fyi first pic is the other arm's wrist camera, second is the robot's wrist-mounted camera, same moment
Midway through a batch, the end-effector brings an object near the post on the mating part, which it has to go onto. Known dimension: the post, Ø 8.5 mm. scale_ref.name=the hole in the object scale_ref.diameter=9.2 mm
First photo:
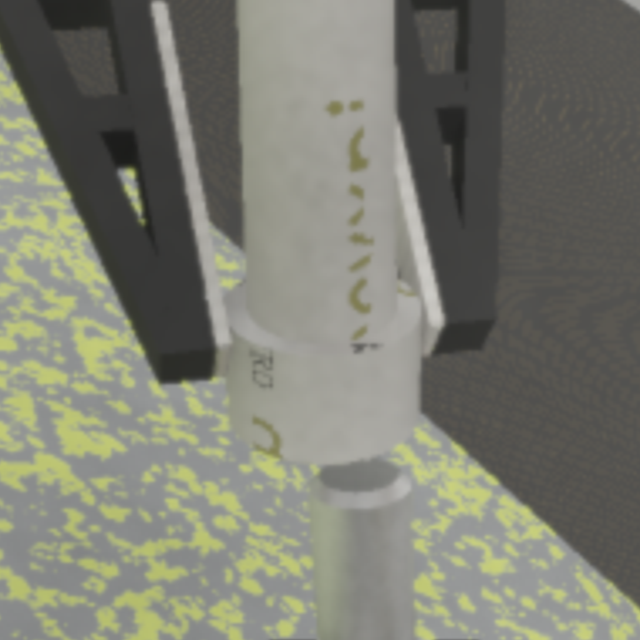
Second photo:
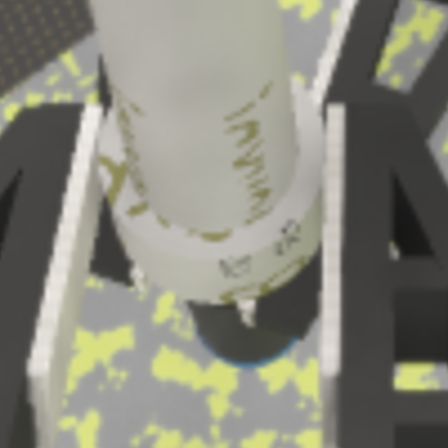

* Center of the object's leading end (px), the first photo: [324, 415]
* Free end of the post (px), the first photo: [359, 474]
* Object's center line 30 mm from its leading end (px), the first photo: [317, 51]
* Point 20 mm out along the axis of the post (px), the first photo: [347, 234]
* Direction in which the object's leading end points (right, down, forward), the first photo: [-0.05, 0.77, 0.63]
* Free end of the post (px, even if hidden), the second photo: [203, 148]
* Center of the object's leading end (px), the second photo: [222, 202]
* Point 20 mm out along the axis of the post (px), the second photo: [183, 75]
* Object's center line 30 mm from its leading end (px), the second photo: [190, 27]
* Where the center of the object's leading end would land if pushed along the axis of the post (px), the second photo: [224, 212]
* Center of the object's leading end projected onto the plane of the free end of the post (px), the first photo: [326, 453]

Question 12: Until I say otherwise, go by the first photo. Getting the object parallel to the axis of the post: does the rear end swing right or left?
Left

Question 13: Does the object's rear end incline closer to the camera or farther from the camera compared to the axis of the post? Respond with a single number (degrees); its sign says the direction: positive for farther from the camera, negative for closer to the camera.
-7

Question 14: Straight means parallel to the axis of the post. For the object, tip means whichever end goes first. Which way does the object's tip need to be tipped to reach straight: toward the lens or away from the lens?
Toward the lens, by 7°.

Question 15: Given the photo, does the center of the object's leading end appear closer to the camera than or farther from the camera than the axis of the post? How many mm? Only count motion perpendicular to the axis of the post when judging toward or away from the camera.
Farther, 4.4 mm

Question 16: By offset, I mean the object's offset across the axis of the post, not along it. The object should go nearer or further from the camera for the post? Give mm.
Nearer, 4.4 mm.

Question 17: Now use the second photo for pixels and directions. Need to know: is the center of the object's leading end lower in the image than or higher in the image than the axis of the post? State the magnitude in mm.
Lower, 4.8 mm
